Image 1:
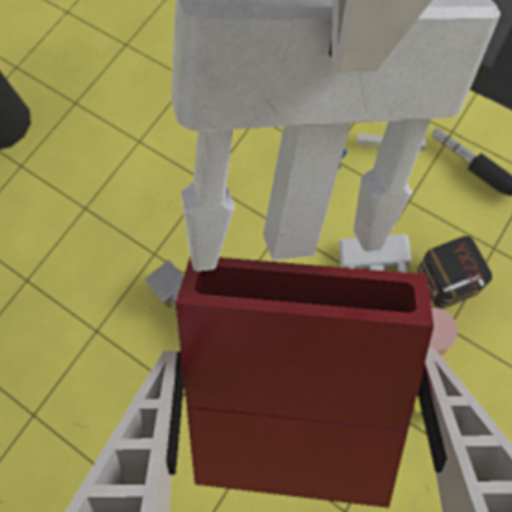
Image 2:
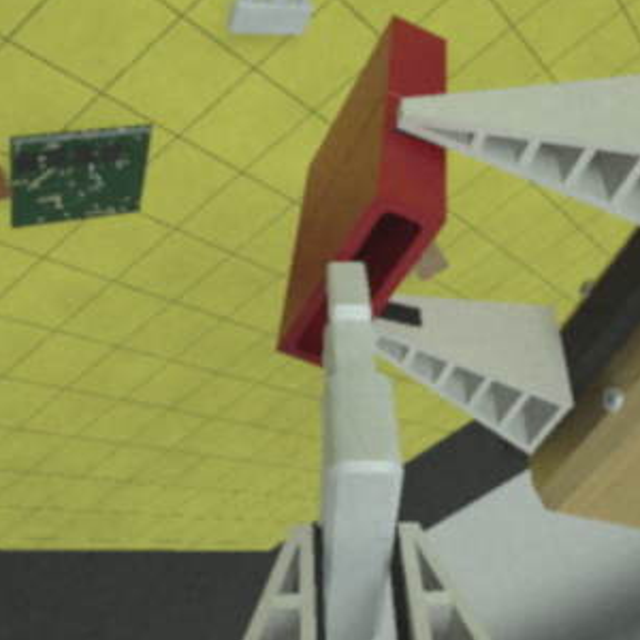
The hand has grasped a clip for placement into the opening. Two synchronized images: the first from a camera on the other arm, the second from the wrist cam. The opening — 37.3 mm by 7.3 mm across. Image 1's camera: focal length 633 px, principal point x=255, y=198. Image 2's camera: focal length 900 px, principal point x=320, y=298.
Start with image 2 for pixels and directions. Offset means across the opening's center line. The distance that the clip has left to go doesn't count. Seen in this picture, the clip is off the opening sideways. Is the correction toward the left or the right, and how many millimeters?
Toward the right, 1 mm
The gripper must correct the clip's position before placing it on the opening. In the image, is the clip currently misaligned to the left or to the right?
To the left
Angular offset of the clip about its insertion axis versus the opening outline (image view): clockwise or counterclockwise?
counterclockwise
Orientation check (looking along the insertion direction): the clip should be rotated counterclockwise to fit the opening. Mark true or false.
False
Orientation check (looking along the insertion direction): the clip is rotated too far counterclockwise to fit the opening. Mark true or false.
True
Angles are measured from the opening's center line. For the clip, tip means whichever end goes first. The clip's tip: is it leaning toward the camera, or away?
away
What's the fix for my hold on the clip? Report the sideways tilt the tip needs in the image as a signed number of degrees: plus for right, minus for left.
7°
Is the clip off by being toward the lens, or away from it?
Away from the lens, 3 mm.
